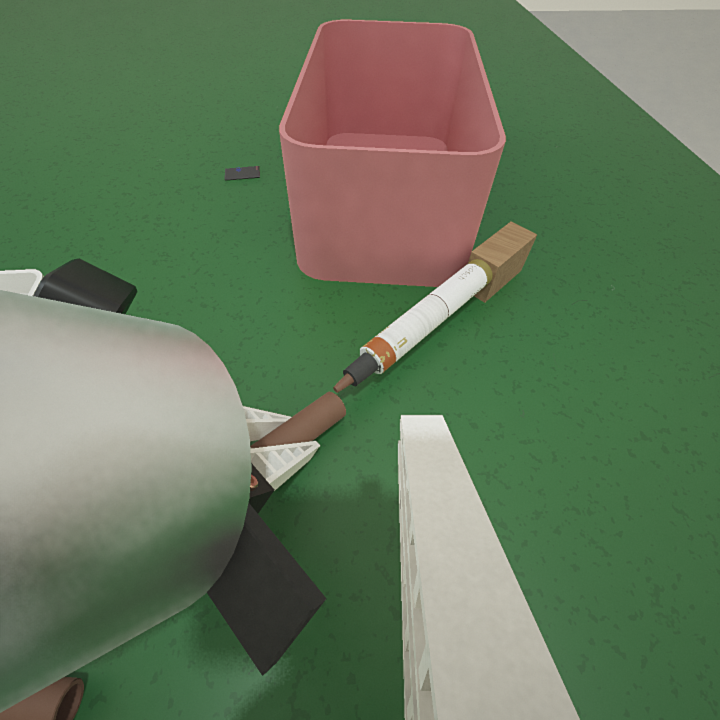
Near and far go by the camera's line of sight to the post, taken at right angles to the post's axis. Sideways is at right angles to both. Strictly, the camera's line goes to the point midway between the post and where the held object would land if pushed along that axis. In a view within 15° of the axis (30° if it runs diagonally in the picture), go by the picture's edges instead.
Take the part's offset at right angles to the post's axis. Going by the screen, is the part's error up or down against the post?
The error is down on the screen.

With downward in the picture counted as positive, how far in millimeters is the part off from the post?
+4.9 mm

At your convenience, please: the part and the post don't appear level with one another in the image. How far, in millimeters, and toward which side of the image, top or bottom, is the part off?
Toward the bottom, 4.9 mm

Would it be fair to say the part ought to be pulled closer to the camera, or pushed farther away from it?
pulled

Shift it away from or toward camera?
Toward

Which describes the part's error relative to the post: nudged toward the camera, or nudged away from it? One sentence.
It's nudged away from the camera.

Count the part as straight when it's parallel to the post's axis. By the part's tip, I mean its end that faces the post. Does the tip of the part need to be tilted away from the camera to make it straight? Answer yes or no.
no

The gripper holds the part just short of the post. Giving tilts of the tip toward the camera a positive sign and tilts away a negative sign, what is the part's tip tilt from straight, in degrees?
-8°

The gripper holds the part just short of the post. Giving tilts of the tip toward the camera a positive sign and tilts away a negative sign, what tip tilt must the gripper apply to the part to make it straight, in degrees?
+8°

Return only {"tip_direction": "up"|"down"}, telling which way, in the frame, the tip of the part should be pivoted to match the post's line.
{"tip_direction": "up"}

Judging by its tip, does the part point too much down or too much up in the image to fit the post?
down
